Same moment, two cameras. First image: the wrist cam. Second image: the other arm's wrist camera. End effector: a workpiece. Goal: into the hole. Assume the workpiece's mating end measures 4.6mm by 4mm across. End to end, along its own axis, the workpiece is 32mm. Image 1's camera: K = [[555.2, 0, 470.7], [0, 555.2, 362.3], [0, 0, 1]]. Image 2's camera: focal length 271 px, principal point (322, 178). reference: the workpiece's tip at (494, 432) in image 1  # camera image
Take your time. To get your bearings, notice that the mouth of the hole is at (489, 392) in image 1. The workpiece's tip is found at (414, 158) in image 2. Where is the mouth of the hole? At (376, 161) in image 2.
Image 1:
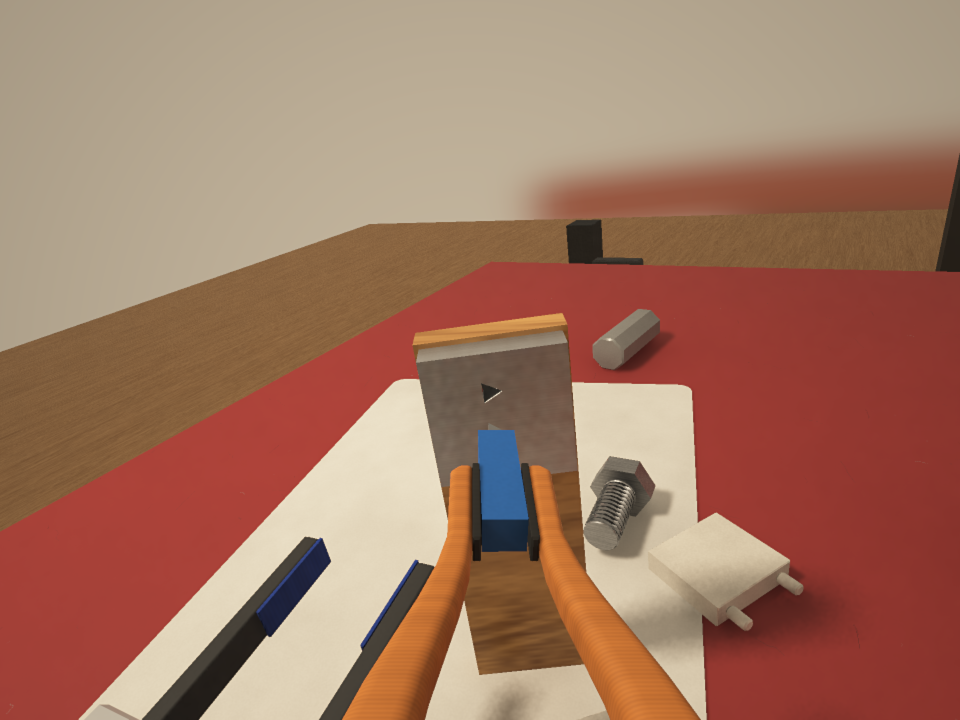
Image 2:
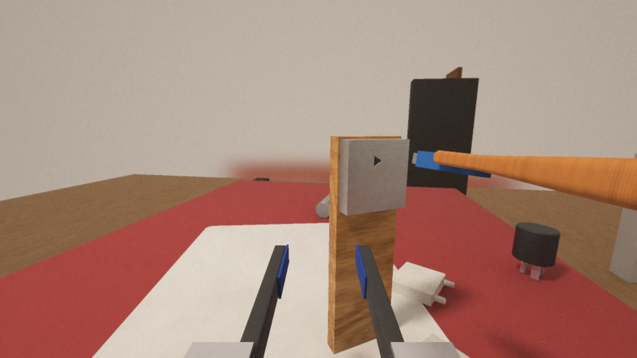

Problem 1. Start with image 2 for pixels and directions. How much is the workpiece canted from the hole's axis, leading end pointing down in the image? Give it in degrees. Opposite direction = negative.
1
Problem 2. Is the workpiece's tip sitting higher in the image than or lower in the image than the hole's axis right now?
Higher
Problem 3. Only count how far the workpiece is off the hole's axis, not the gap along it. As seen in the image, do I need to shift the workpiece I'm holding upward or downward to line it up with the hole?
downward
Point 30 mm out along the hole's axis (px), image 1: (494, 458)
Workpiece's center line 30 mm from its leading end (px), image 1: (503, 526)
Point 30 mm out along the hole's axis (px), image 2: (418, 169)
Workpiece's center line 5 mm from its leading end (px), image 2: (423, 159)
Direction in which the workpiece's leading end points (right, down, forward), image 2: [-0.42, -0.16, 0.89]
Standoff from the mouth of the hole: 26 mm
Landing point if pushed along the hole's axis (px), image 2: (378, 153)
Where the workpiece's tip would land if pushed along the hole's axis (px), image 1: (490, 377)
